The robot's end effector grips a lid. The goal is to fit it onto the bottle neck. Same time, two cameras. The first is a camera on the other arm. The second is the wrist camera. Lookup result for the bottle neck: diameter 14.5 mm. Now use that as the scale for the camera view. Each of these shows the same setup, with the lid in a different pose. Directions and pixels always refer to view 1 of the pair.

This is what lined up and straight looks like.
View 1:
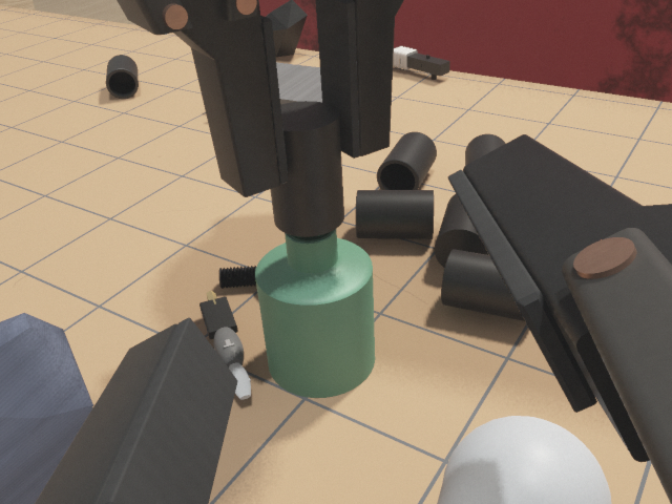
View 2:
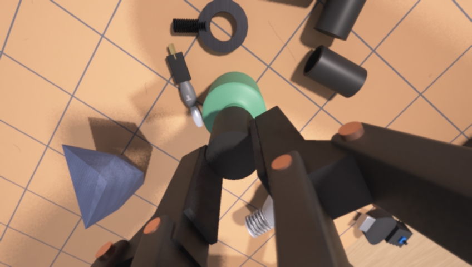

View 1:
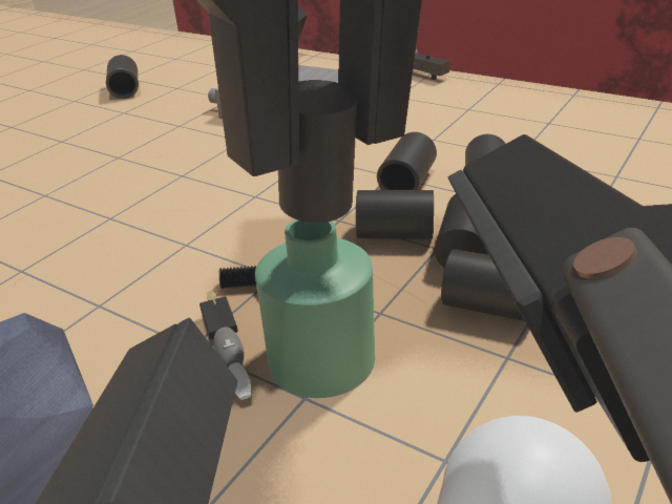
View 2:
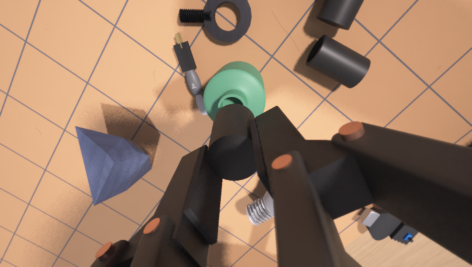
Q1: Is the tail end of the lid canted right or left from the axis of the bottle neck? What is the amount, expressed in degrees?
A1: 4 degrees right

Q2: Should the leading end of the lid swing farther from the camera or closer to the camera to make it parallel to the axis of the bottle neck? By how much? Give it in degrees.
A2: 4 degrees closer

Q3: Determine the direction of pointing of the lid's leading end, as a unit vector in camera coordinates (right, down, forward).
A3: [-0.03, 0.79, 0.61]

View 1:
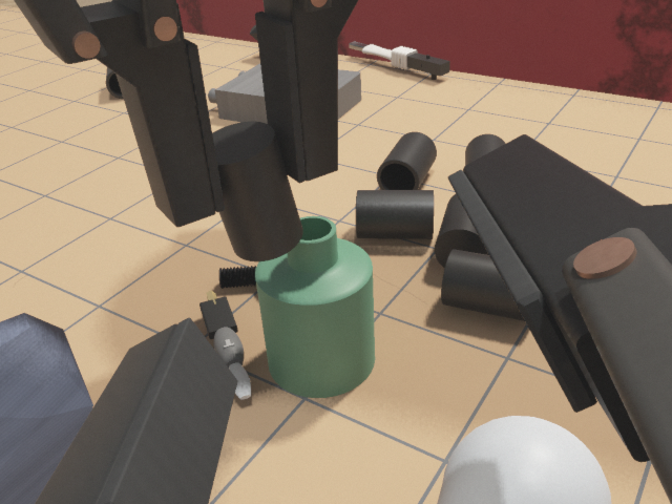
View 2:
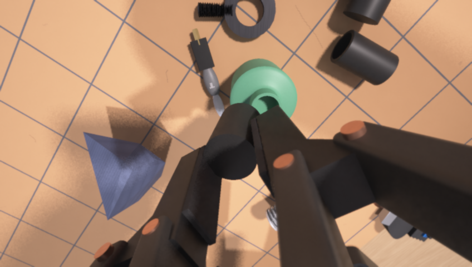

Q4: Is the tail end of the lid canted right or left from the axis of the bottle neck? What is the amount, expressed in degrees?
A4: 9 degrees left

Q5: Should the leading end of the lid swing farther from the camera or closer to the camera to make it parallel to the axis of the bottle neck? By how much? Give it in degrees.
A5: 5 degrees closer

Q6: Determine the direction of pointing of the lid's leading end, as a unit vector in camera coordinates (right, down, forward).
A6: [0.20, 0.76, 0.62]
